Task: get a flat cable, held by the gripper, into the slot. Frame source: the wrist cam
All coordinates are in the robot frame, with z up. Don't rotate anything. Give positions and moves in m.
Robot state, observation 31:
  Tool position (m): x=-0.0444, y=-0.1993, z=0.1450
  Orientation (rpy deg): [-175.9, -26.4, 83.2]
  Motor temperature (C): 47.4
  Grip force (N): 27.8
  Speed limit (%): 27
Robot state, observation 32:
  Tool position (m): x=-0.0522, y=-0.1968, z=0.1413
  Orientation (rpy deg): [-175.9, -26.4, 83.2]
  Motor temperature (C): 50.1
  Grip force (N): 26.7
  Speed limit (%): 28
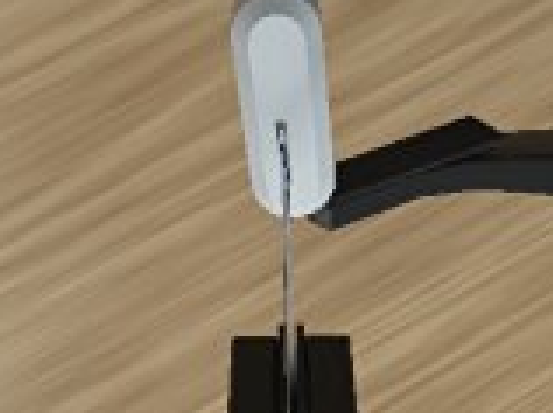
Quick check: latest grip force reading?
26.7 N

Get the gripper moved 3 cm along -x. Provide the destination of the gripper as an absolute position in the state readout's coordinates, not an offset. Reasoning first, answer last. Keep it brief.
Now at x=-0.0522, y=-0.1968, z=0.1413
Move by x=-0.0300, y=0.0000, z=0.0000
x: -0.0522 - 0.0300 = -0.0822
y: -0.1968 + 0.0000 = -0.1968
z: 0.1413 + 0.0000 = 0.1413
Answer: x=-0.0822, y=-0.1968, z=0.1413

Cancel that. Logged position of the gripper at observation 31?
x=-0.0444, y=-0.1993, z=0.1450
